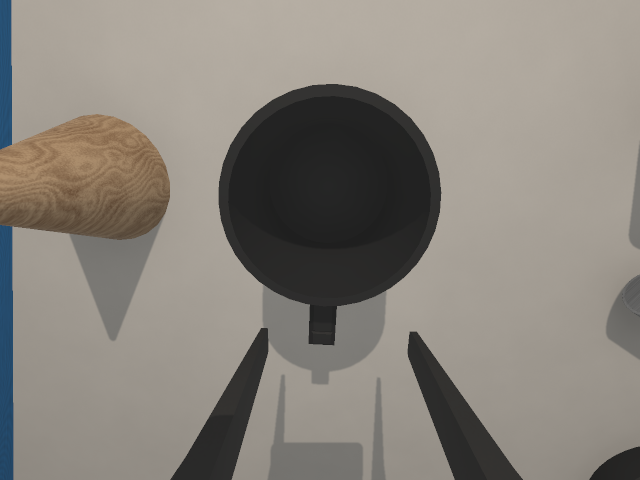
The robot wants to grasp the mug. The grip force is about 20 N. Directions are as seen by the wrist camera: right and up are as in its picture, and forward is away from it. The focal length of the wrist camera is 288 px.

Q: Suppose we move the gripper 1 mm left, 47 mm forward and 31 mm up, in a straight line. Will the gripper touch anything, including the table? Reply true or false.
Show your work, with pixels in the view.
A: Path of the gripper's tip: (337, 340) to (331, 263)
Height above the table: 66 mm to 12 mm
Nothing is in the way.
Answer: false

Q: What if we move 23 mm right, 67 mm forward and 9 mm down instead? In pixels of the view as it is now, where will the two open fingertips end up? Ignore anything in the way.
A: (319, 318) and (411, 320)

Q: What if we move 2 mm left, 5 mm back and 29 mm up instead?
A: (261, 276) and (407, 278)

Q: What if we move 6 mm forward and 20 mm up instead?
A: (269, 292) and (403, 295)

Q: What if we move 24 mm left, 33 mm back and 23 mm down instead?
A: (179, 440) and (366, 446)

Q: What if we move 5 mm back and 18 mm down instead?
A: (266, 383) and (412, 387)

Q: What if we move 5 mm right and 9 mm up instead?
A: (280, 318) and (420, 321)

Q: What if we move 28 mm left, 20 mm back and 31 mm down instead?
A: (185, 438) and (351, 444)
